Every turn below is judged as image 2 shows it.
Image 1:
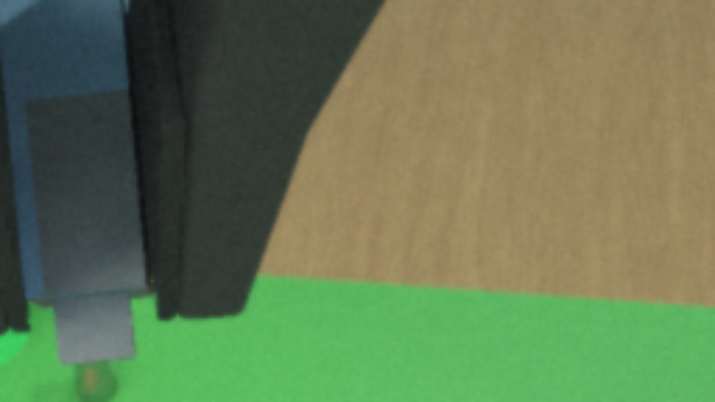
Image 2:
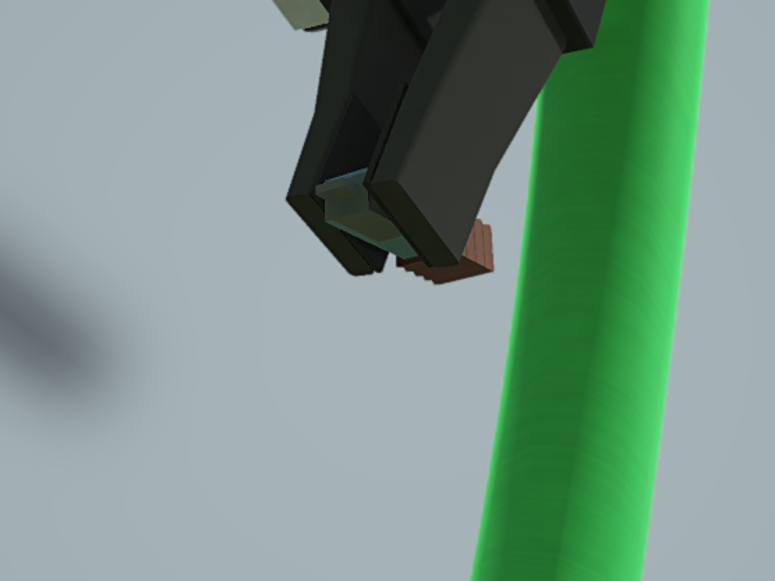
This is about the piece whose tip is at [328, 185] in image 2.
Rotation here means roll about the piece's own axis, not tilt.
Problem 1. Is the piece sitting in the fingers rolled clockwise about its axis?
no
